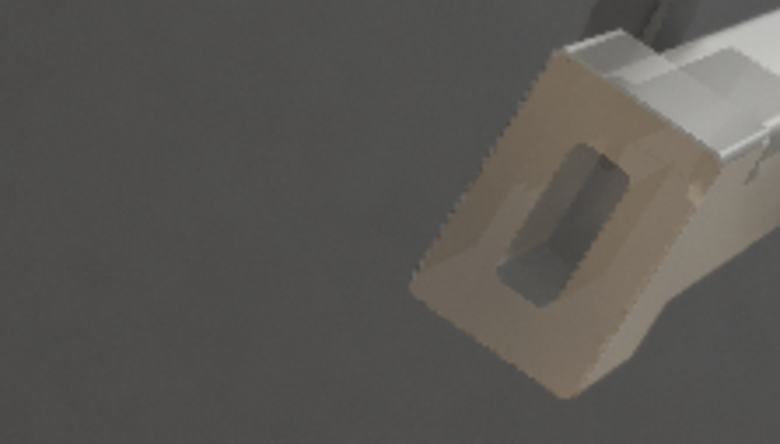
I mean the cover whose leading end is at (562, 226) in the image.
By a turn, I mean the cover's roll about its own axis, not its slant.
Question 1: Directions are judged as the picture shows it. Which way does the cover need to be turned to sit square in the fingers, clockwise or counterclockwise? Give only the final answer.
counterclockwise
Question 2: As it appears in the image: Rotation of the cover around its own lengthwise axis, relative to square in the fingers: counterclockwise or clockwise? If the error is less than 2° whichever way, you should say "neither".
clockwise
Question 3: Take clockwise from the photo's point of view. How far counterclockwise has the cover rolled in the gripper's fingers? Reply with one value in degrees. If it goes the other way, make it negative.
-13
